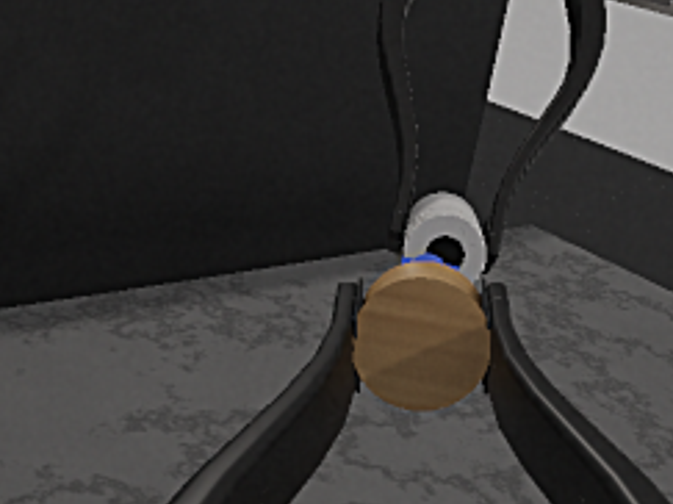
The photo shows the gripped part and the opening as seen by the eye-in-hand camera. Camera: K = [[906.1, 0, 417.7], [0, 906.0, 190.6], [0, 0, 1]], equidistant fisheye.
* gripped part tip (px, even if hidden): [427, 272]
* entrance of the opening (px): [445, 255]
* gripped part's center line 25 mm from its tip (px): [425, 294]
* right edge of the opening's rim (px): [464, 255]
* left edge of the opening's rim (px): [425, 255]
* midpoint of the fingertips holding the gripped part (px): [421, 314]
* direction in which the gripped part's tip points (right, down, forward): [0.03, -0.12, 0.99]

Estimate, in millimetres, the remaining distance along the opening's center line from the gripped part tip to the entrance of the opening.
Can't tell exactly when looking along the axis: roughly 13 to 40 mm. A look from the side would help.
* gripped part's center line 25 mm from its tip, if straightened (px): [427, 296]
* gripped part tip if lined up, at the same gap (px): [447, 274]
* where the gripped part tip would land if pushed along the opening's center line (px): [427, 252]

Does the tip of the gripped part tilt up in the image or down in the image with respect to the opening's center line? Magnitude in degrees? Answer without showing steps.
down, 1.2°

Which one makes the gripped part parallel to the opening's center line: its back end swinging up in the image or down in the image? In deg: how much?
down, 1.2°

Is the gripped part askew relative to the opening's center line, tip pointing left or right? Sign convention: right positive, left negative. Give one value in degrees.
1.3

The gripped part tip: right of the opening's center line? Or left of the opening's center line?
left

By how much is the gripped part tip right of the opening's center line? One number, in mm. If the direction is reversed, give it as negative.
-5.3
